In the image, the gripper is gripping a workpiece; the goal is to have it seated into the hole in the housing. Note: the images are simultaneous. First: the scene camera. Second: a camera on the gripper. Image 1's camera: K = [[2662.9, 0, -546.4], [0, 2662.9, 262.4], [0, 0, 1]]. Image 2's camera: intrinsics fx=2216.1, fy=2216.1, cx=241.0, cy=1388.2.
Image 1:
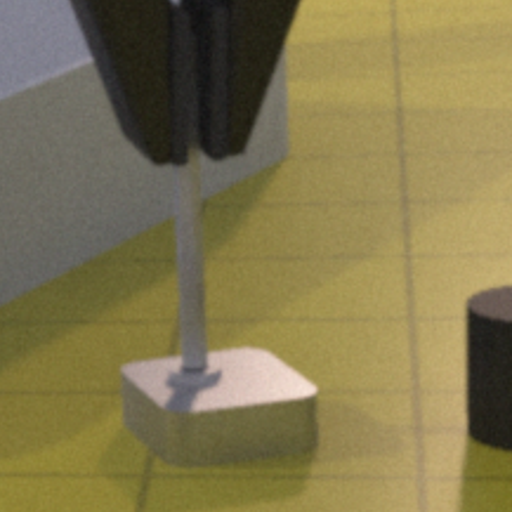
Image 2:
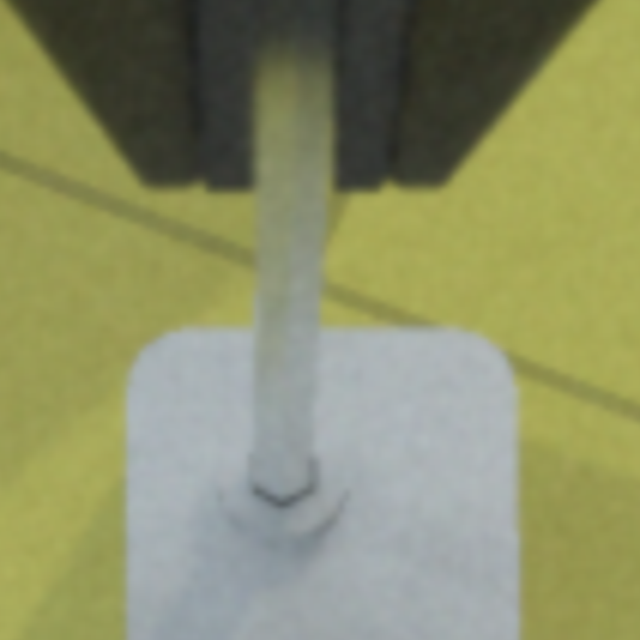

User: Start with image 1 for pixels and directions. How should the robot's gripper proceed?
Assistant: It's lined up and straight, so slide it straight in.
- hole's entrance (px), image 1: x=194, y=367
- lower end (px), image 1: x=194, y=366
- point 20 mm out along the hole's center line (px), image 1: x=190, y=248
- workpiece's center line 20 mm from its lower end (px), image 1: x=190, y=247
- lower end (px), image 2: x=282, y=471
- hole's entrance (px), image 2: x=282, y=473
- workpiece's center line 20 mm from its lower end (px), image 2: x=288, y=274
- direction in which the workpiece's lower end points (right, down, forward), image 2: [0.00, 0.12, 0.99]
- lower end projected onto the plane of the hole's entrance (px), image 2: x=282, y=473
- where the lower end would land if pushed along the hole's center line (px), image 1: x=194, y=367
